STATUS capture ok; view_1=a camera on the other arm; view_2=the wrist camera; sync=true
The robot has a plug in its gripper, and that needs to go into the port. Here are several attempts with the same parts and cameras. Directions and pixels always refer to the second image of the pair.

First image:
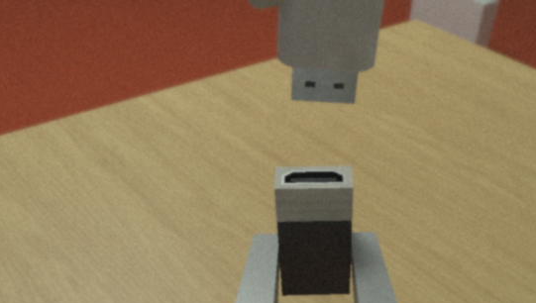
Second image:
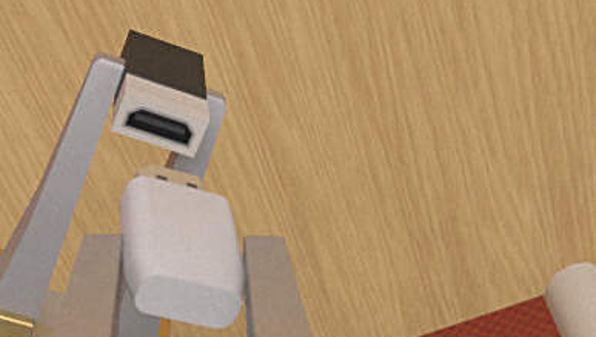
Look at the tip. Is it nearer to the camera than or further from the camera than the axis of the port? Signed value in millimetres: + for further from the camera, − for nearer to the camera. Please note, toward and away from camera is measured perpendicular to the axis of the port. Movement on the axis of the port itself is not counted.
0.9
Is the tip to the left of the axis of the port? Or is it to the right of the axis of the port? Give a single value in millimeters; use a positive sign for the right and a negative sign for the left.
2.1
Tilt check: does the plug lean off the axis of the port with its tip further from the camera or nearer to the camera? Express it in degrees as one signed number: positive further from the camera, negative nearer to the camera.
-3.3
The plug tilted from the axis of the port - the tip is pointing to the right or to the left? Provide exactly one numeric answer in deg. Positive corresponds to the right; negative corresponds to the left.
-3.9
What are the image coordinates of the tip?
[171, 179]
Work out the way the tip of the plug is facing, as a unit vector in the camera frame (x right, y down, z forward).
[-0.09, -0.60, 0.80]
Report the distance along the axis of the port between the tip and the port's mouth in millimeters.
21.2 mm

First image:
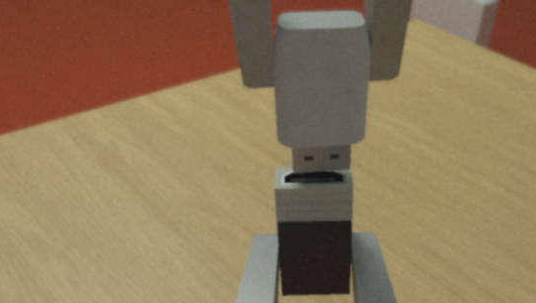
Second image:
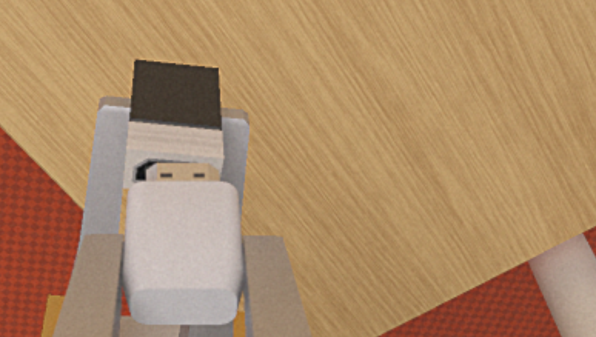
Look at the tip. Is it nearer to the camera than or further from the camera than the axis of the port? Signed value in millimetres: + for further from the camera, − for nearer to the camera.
-1.8
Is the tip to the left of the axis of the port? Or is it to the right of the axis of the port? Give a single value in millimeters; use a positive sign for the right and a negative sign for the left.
1.9
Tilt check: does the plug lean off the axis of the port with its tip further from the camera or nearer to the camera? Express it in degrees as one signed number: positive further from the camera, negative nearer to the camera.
-2.6
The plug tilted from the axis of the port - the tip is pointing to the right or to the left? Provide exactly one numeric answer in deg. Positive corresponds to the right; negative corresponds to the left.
-0.5
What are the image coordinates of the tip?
[182, 171]
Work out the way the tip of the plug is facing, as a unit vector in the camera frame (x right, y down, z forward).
[-0.01, -0.66, 0.75]
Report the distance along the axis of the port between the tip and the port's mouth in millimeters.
1.8 mm

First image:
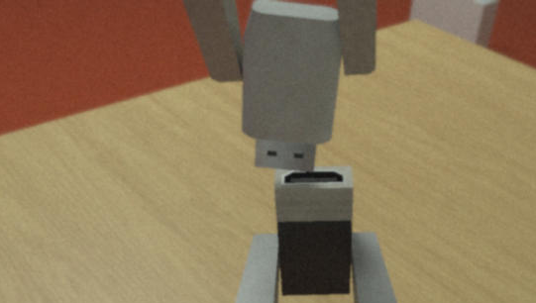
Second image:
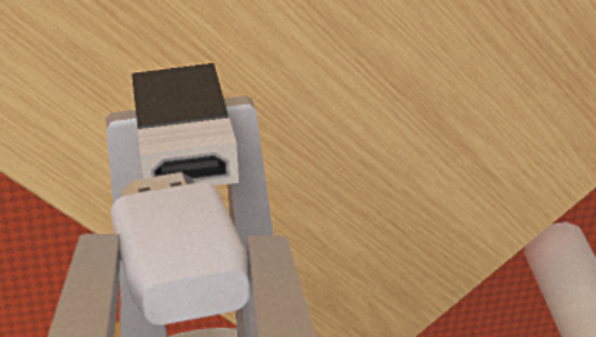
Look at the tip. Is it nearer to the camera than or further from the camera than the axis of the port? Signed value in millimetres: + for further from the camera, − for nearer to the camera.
0.3
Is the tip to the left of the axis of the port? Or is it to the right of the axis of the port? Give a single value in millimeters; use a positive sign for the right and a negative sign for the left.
-6.9
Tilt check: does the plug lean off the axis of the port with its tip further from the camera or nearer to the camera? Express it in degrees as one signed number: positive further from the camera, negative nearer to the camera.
1.4
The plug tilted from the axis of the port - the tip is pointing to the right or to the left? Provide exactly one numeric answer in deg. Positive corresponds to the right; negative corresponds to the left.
-6.3
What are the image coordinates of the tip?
[157, 186]
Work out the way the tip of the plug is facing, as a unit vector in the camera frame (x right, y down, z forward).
[-0.20, -0.54, 0.82]
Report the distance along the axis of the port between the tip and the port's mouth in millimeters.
3.9 mm

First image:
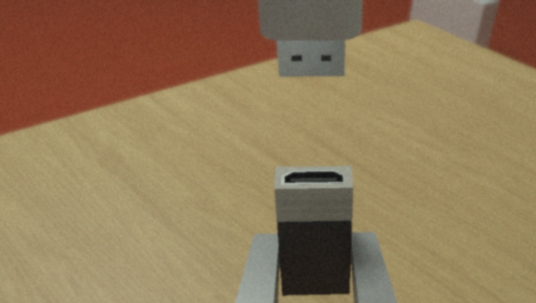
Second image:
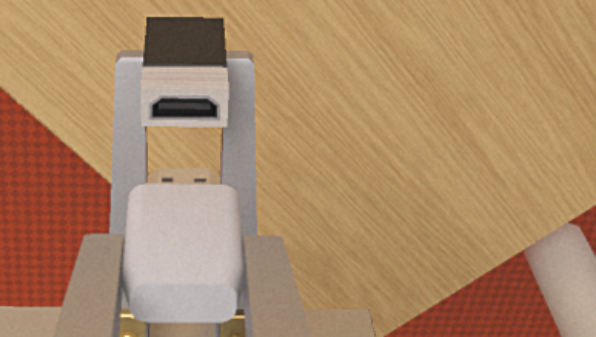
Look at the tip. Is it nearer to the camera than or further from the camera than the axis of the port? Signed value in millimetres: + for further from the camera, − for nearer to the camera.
0.0
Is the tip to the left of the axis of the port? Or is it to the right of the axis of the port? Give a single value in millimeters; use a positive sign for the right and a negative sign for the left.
0.0
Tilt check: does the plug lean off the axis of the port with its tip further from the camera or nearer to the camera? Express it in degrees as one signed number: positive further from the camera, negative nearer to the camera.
0.0
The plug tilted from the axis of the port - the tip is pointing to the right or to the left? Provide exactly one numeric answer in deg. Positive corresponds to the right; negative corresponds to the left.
0.0
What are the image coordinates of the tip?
[183, 177]
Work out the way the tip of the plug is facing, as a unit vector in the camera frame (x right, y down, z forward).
[0.00, -0.61, 0.79]
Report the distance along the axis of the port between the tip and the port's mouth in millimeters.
27.1 mm

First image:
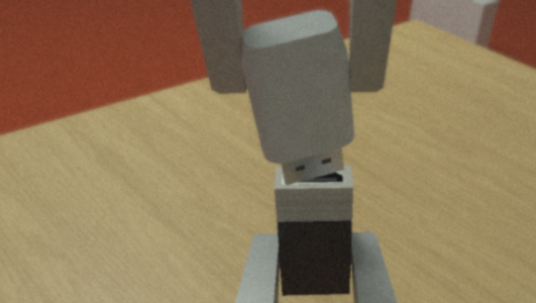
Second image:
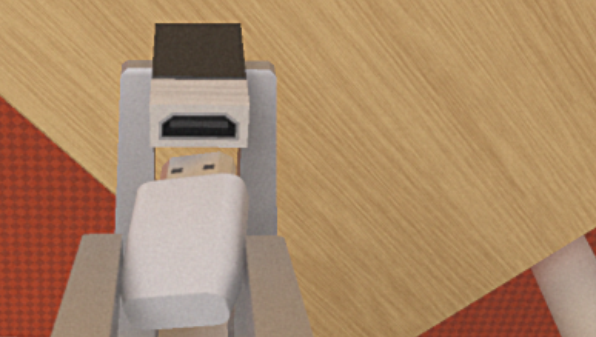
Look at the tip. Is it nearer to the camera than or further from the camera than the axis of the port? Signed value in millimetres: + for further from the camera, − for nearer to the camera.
5.1
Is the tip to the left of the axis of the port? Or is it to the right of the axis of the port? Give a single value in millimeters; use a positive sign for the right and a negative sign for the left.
-0.3
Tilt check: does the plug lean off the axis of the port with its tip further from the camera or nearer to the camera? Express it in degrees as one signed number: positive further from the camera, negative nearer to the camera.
-9.2
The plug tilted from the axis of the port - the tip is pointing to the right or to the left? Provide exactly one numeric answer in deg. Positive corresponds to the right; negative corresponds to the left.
6.2
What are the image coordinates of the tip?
[197, 162]
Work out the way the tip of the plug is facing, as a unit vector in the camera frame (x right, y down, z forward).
[0.11, -0.73, 0.68]
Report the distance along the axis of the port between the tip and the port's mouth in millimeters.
4.9 mm

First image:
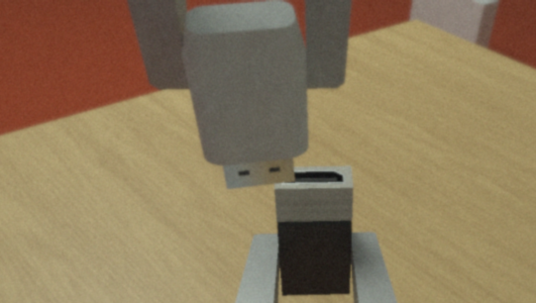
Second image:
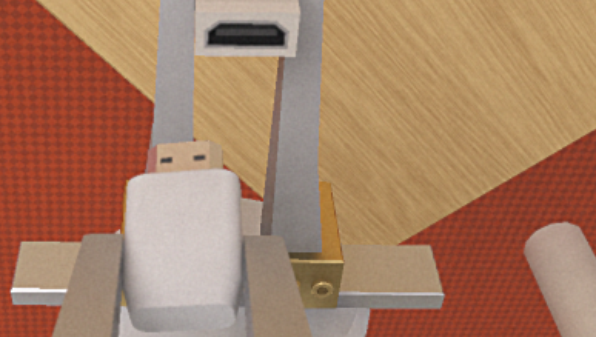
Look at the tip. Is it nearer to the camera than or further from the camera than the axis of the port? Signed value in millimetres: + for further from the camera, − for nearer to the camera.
17.1
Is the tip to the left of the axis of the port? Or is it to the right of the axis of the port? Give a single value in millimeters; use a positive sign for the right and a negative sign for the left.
-12.1
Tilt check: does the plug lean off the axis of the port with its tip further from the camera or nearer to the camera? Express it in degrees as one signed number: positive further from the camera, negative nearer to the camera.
-10.4
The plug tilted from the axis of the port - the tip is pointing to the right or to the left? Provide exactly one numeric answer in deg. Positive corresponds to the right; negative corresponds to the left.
0.7
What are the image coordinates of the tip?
[184, 148]
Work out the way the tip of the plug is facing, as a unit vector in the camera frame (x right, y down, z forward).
[0.01, -0.82, 0.57]
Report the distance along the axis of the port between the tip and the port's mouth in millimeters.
11.8 mm
